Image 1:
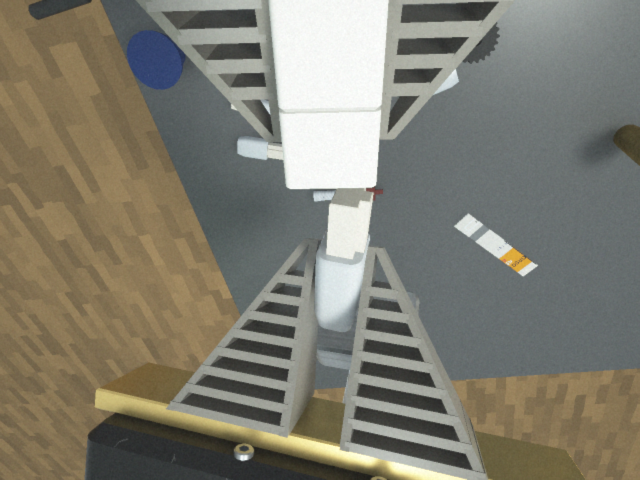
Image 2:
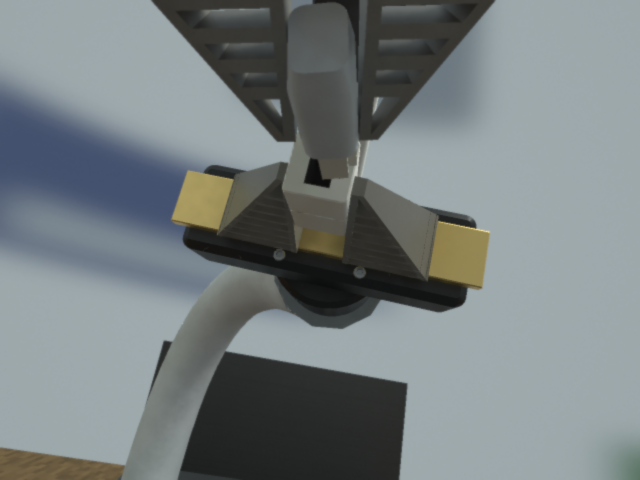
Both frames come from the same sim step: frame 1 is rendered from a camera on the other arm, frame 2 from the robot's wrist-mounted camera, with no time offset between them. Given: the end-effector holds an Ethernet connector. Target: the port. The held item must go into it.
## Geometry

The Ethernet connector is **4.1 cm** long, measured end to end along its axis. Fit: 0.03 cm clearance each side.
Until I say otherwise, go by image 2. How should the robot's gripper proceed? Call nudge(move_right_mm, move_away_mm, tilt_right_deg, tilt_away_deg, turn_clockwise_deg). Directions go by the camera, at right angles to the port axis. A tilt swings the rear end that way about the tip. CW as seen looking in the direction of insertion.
nudge(-3.8, 1.9, 3, -3, 14)
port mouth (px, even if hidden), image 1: x=330, y=166
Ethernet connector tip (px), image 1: x=348, y=193
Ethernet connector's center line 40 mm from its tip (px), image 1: x=337, y=310
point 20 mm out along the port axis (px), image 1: x=331, y=236
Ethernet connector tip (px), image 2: x=335, y=158
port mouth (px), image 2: x=321, y=165
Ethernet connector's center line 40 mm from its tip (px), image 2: x=318, y=41
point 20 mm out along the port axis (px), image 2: x=317, y=128
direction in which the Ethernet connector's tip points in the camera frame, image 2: [0.10, 0.29, 0.95]
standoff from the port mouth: 8 mm
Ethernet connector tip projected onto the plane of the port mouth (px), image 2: x=335, y=170
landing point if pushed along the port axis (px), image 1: x=349, y=164

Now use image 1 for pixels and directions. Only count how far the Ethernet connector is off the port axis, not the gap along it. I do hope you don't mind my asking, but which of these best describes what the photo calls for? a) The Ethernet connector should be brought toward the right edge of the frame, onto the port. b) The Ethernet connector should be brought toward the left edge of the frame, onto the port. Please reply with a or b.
b

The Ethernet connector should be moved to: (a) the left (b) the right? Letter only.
a
